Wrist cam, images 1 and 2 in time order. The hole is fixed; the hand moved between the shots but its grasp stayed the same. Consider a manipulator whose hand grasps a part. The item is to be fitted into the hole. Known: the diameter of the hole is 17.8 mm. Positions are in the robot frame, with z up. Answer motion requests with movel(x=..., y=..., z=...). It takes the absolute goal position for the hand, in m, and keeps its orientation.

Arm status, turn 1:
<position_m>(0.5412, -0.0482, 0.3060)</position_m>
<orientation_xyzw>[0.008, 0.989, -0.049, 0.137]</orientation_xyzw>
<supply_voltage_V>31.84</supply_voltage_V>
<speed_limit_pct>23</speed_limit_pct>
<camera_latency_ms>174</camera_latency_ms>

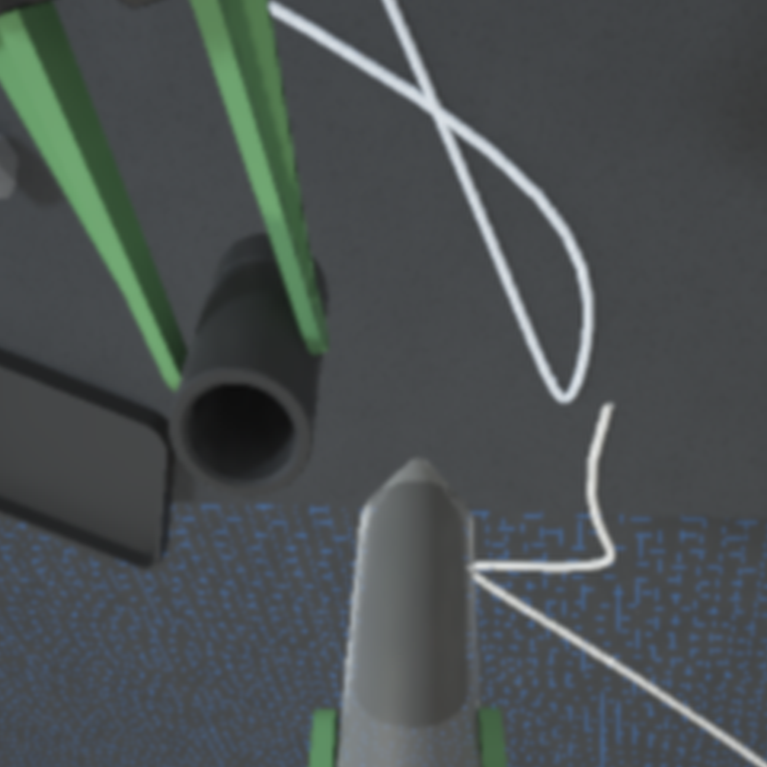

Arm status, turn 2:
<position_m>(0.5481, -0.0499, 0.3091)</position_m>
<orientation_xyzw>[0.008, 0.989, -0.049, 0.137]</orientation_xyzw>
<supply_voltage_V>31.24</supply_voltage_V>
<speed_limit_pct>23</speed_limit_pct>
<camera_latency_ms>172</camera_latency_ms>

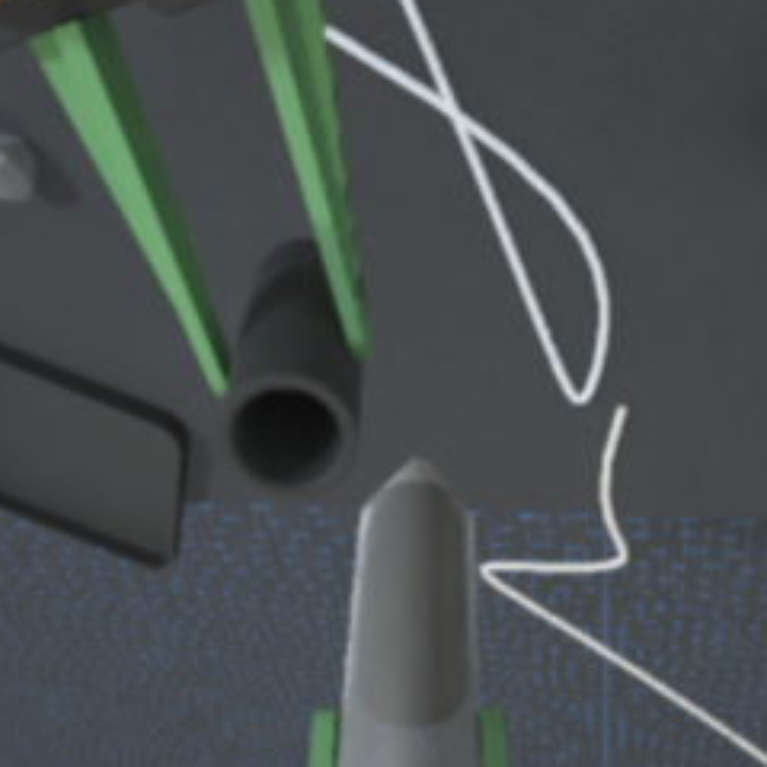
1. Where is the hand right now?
(0.5481, -0.0499, 0.3091)
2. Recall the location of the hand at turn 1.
(0.5412, -0.0482, 0.3060)
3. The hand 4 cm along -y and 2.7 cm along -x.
movel(x=0.5211, y=-0.0899, z=0.3091)
